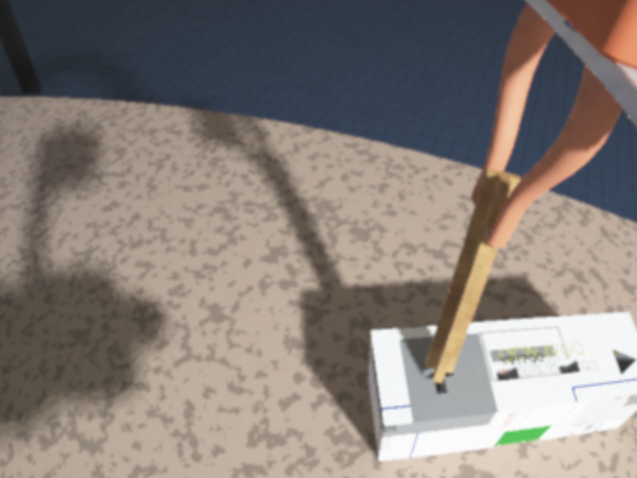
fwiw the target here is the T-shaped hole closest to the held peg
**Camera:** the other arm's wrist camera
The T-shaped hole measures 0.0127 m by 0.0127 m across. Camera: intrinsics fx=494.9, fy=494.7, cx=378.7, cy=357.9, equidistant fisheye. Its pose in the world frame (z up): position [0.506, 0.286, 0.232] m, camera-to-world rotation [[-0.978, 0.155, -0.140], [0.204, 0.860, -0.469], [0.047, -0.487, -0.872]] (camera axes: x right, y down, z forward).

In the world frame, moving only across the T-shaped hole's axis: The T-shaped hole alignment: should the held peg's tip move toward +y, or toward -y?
+y
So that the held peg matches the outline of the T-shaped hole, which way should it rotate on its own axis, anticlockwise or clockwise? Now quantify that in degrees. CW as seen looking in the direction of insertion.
17 deg anticlockwise
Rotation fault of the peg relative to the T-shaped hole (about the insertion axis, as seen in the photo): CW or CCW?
CW
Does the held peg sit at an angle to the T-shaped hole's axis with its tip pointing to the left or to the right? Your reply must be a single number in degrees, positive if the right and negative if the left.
-1
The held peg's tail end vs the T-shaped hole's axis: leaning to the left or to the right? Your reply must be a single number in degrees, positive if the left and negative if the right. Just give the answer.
-1
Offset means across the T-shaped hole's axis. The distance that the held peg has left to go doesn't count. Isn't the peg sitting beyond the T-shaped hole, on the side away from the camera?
Yes
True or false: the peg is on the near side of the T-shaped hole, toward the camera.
False
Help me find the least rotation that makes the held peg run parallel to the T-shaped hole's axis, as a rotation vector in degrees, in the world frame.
[-18, 12, 0]
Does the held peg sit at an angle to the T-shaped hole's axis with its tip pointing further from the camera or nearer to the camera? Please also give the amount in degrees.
21 deg nearer
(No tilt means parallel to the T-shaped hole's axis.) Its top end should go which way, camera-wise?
Toward the camera.
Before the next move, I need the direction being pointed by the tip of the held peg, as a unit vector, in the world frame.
[0.21, 0.30, -0.93]
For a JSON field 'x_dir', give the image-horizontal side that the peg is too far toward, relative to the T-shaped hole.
left
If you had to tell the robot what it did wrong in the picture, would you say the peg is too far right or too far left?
I'd say it's too far left.
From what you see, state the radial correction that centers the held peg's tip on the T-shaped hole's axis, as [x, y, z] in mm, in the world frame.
[-0.5, 2.1, 0.0]
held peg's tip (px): (438, 372)
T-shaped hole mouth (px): (439, 380)
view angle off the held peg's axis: 50 deg
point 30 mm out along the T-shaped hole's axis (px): (451, 343)
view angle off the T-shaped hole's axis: 28 deg
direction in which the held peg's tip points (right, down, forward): [-0.18, 0.74, 0.64]
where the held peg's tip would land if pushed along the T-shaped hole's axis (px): (437, 375)
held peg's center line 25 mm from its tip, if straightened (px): (448, 342)
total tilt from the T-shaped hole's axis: 21 deg
